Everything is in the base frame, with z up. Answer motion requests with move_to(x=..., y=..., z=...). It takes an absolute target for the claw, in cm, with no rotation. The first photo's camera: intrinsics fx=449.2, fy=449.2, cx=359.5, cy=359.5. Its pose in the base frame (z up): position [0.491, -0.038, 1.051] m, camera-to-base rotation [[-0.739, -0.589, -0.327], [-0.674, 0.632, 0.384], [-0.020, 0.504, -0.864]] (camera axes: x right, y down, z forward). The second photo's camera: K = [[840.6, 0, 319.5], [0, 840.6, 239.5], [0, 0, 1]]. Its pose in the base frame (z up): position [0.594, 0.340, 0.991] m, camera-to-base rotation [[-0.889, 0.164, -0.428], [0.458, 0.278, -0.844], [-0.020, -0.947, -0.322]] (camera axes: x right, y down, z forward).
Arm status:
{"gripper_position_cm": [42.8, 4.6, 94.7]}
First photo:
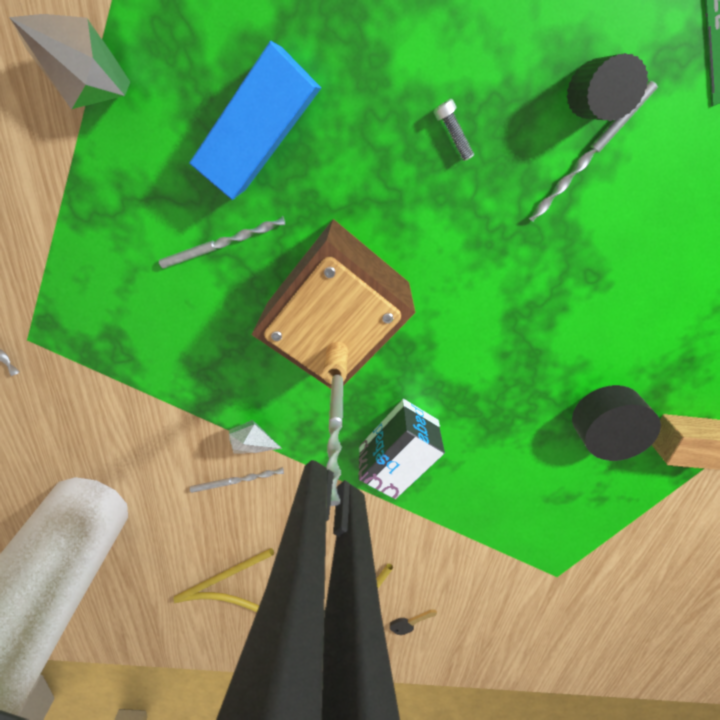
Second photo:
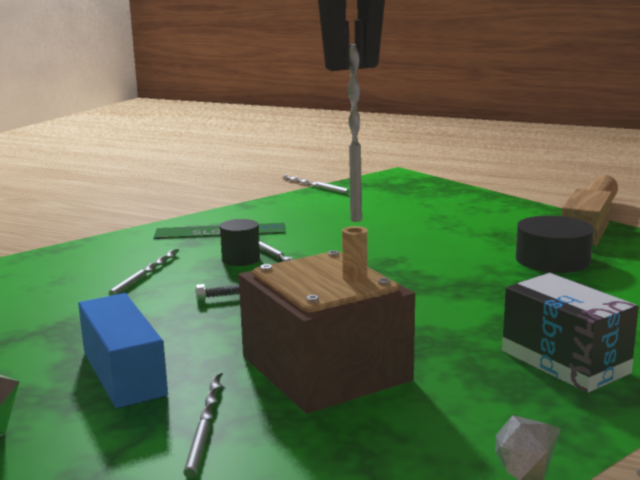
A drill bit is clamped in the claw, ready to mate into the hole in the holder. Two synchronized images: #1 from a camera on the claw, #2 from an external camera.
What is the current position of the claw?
[42.8, 4.6, 94.7]
